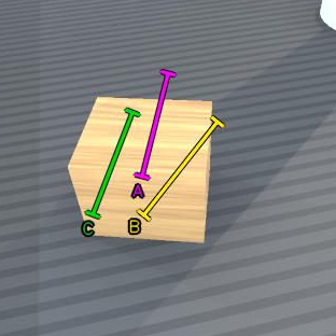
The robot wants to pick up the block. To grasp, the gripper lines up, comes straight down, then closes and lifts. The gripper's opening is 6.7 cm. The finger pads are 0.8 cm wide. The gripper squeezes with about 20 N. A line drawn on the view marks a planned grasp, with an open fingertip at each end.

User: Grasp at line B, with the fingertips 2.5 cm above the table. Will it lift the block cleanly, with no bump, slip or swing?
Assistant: Yes
